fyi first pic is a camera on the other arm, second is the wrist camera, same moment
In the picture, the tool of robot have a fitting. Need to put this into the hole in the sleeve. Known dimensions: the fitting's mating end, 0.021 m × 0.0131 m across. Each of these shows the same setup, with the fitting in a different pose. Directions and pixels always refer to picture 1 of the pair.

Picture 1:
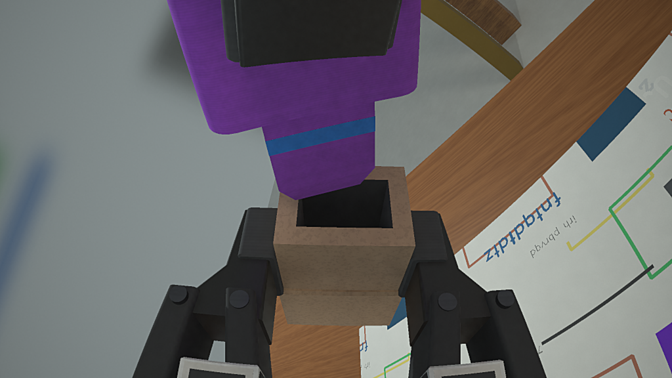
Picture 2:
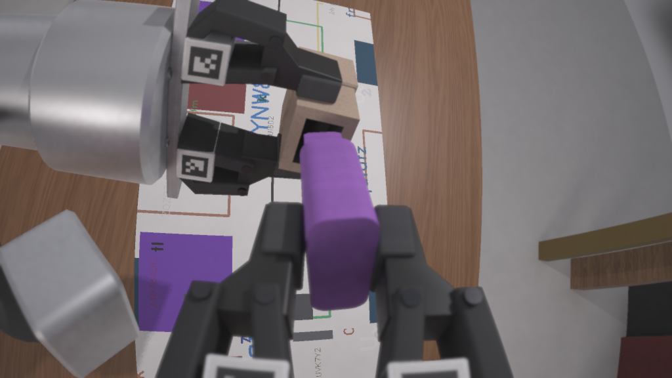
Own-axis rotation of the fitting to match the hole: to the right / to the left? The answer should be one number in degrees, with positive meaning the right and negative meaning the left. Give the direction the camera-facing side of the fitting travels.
-16

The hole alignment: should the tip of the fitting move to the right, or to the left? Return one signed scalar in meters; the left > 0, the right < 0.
-0.0053

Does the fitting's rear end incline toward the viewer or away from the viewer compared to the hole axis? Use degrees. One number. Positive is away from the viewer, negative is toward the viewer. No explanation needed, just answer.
+3

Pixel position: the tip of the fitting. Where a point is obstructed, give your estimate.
(323,177)

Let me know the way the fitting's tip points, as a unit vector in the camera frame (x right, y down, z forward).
[0.08, 0.68, 0.73]

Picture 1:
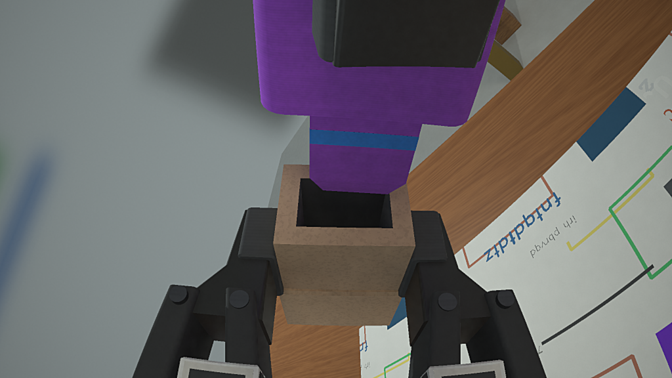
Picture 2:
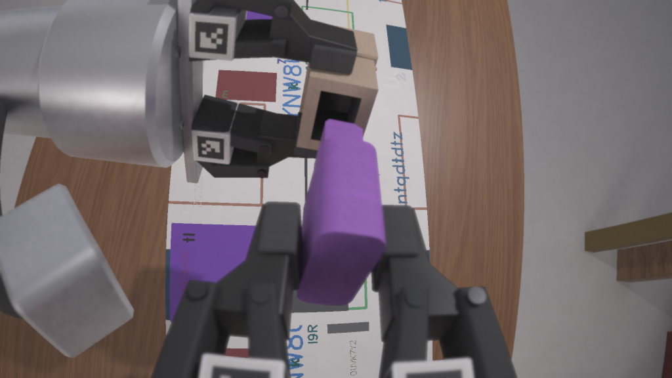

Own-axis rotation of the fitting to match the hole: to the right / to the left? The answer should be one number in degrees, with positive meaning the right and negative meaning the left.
+1

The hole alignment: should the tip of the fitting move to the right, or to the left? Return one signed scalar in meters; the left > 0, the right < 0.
+0.0022

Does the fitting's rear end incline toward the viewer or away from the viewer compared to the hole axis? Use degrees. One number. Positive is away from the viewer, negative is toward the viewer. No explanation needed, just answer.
+2

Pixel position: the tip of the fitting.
(355,177)

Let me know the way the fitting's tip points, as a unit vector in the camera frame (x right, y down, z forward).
[-0.04, 0.66, 0.75]

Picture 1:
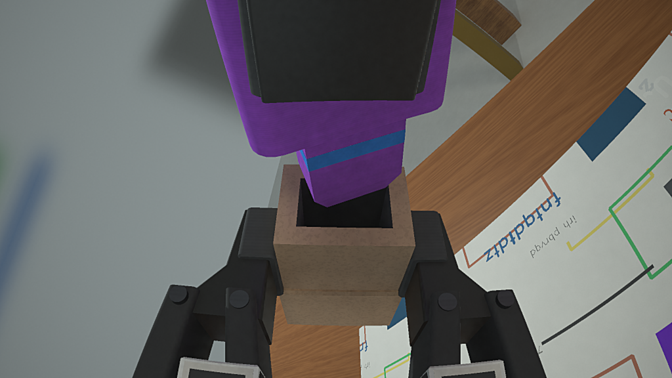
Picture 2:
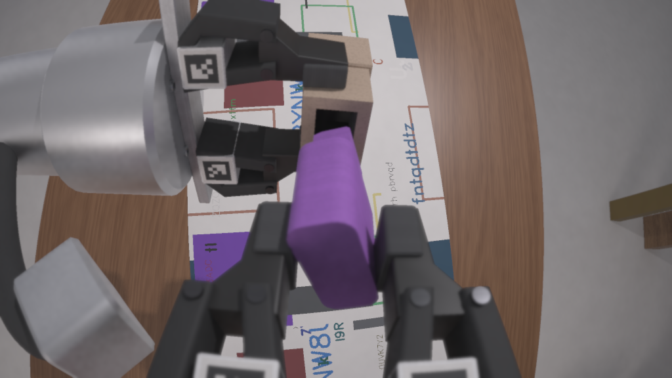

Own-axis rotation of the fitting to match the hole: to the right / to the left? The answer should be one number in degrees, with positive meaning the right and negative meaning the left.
-20

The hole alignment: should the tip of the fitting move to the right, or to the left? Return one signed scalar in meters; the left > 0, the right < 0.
+0.0010

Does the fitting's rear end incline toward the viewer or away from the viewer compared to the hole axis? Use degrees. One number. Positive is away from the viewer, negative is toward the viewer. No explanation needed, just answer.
-1

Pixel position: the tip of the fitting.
(349,183)

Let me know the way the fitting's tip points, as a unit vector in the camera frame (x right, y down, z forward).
[0.08, 0.63, 0.78]

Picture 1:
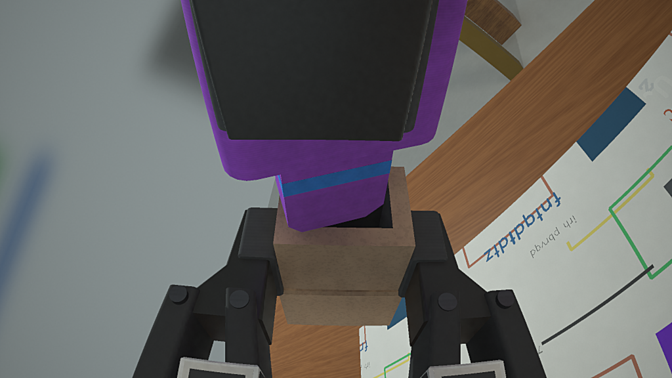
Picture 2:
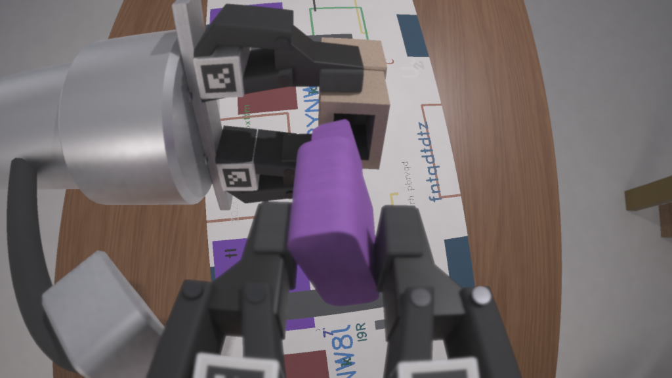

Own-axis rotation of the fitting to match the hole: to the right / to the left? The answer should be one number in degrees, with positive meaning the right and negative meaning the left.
-18

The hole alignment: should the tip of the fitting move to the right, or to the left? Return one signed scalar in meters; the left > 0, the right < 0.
-0.0039

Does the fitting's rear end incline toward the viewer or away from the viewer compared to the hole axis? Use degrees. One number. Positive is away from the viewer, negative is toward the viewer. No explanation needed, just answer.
0

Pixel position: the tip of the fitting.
(328,208)

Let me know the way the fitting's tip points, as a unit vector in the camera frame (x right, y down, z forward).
[-0.01, 0.64, 0.77]
